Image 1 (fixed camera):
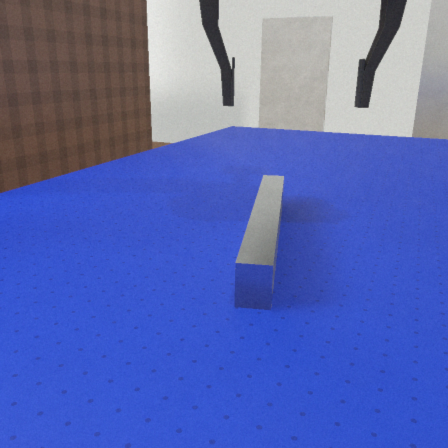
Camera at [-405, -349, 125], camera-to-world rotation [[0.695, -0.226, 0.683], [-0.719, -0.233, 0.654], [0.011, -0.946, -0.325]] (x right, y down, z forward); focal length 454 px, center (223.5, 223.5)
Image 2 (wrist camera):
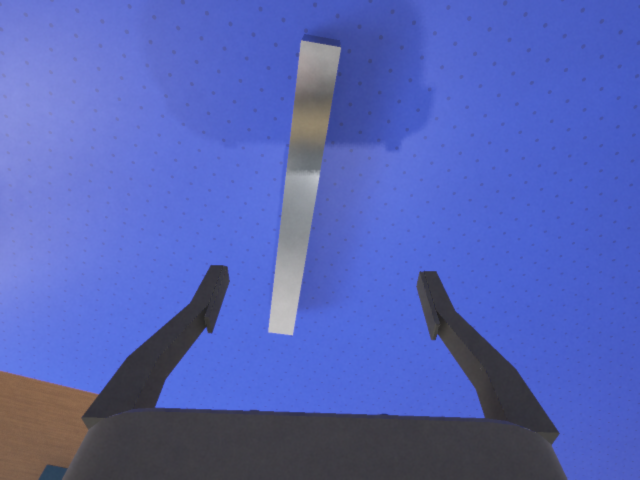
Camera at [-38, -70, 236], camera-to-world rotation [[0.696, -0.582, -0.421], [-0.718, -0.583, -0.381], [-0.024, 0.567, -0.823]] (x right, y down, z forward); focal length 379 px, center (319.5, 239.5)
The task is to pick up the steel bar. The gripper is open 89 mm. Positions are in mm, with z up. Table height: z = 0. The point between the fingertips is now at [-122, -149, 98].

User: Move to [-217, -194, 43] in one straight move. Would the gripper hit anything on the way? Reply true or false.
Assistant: false

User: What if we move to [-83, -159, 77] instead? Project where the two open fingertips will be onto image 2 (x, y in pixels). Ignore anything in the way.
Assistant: [303, 212] and [487, 217]

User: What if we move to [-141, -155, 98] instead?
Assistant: [217, 300] and [395, 305]

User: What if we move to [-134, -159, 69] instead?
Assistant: [243, 260] and [402, 265]

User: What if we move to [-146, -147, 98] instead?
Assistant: [197, 297] and [376, 302]

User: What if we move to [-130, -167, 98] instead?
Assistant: [249, 300] and [428, 306]

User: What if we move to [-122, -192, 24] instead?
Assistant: [304, 237] and [436, 241]

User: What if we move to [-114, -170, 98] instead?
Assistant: [274, 286] and [458, 292]

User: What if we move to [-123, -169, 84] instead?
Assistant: [266, 277] and [436, 282]
